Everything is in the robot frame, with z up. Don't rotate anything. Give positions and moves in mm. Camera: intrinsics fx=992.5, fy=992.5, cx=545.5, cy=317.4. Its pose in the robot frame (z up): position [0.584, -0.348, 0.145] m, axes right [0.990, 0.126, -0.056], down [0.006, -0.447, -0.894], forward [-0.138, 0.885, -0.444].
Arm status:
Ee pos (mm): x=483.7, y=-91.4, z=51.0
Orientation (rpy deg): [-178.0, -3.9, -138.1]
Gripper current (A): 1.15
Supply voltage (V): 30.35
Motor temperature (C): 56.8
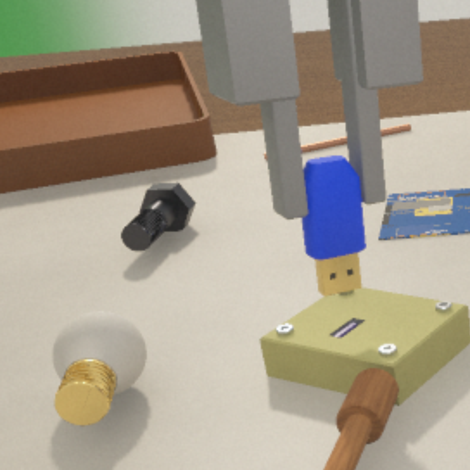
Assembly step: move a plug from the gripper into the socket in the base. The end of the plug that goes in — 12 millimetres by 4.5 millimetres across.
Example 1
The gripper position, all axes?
x=483.7, y=-91.4, z=51.0
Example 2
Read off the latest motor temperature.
56.8 C
